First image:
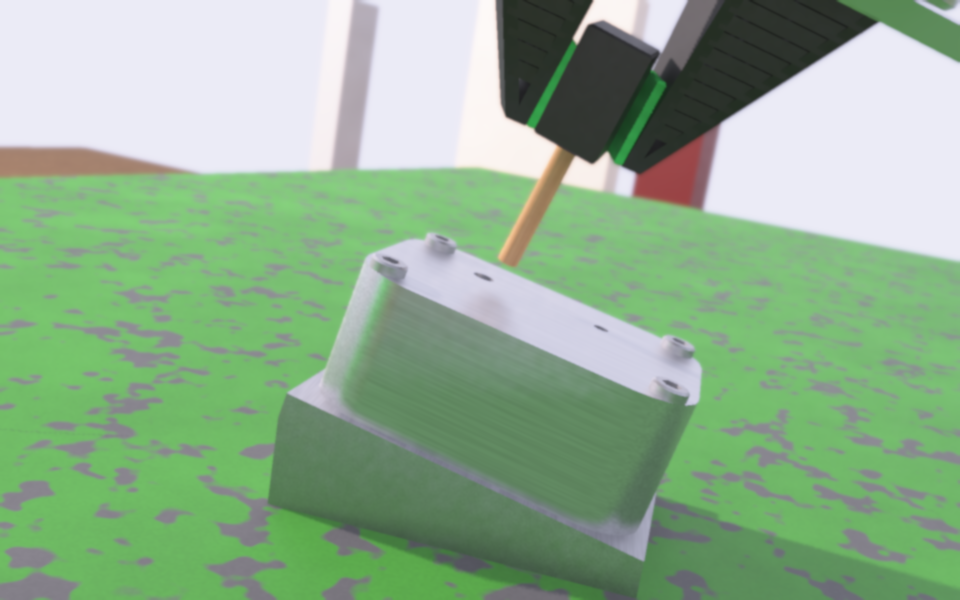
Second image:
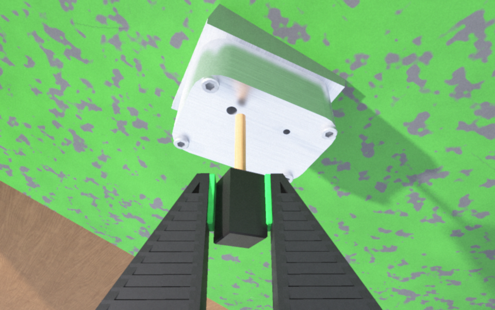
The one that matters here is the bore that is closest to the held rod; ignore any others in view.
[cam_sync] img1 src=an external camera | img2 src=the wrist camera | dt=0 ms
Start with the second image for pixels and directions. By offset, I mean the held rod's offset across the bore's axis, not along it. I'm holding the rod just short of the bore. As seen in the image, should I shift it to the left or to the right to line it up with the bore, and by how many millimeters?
To the left, 3.5 mm
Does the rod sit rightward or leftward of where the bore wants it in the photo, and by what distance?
Rightward, 3.5 mm
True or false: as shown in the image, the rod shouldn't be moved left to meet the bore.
False
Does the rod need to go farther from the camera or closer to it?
Farther from the camera, by 1.1 mm.
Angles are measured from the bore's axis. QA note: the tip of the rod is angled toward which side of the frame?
Left
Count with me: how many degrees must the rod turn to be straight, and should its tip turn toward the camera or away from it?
11 degrees, away from the camera.
